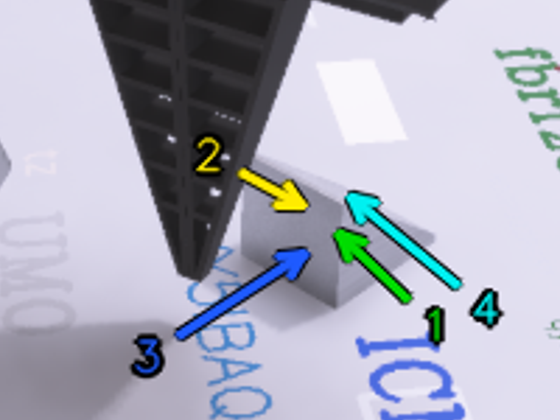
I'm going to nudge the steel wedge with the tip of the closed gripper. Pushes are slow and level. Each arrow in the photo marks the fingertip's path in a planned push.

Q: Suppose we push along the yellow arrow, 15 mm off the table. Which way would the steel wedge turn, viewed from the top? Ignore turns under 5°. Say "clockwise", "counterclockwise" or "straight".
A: straight
